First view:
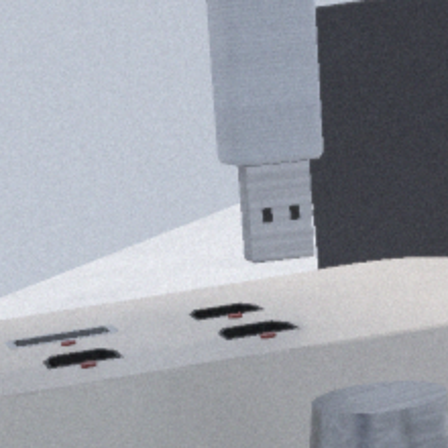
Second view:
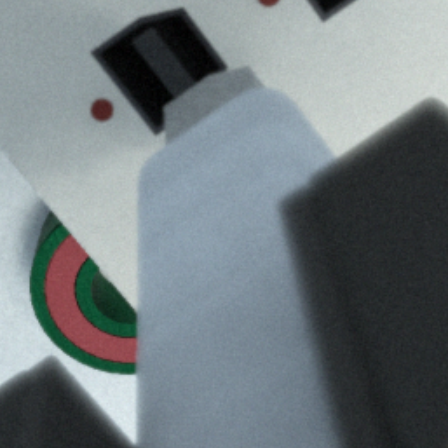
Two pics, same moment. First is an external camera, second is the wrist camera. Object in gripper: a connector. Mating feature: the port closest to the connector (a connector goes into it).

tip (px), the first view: (276, 257)
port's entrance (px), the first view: (255, 329)
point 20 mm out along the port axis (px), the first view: (237, 167)
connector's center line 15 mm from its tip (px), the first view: (268, 135)
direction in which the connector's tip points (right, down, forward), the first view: [0.09, 0.95, 0.31]
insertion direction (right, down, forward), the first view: [0.13, 0.94, 0.33]
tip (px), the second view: (231, 117)
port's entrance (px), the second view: (164, 66)
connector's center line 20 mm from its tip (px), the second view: (254, 236)
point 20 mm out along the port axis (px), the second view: (161, 155)
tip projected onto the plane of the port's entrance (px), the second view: (227, 84)
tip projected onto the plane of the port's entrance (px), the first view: (282, 320)

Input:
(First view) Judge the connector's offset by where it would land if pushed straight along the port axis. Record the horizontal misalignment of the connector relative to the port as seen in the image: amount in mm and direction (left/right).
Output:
3.6 mm right

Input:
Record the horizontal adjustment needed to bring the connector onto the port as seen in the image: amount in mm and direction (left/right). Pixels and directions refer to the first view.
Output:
3.6 mm left

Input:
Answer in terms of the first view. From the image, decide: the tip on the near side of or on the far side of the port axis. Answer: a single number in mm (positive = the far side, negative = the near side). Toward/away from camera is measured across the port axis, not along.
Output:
4.3

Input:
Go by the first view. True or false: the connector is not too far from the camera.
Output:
False

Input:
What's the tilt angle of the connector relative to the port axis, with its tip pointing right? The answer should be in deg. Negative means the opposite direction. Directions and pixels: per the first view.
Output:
-2.1

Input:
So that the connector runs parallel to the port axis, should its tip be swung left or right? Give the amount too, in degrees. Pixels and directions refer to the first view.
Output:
right, 2.1°
